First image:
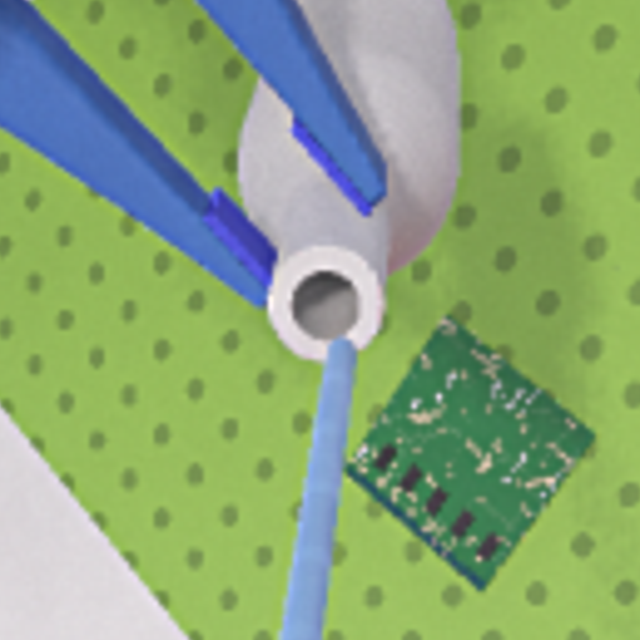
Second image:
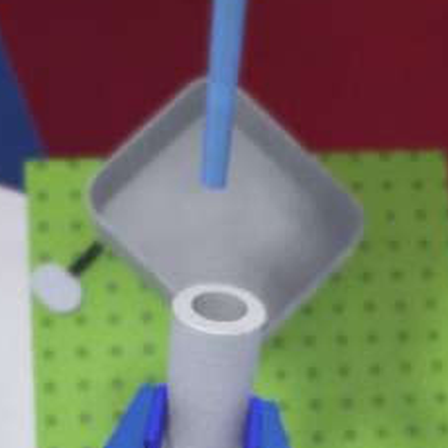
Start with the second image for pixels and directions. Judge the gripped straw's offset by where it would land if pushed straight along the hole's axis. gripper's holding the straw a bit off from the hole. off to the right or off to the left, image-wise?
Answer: to the left
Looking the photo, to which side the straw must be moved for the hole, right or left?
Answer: Right
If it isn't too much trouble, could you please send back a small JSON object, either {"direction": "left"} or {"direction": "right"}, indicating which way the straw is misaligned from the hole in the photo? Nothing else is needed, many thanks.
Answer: {"direction": "left"}
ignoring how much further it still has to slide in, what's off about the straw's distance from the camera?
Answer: it's too far
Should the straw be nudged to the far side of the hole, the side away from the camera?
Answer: No
